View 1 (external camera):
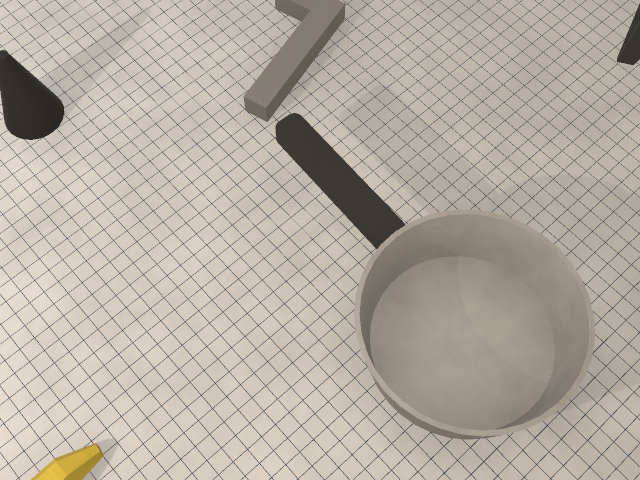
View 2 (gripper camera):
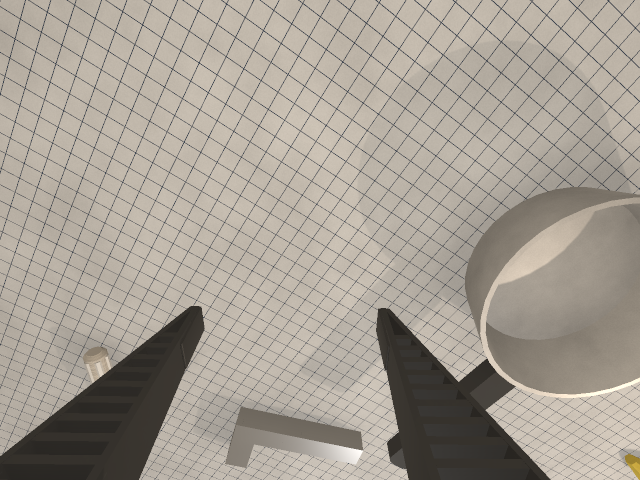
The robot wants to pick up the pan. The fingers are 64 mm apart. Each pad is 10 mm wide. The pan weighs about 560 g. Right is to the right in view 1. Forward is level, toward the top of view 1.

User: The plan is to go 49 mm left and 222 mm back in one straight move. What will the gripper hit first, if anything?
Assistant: Nothing
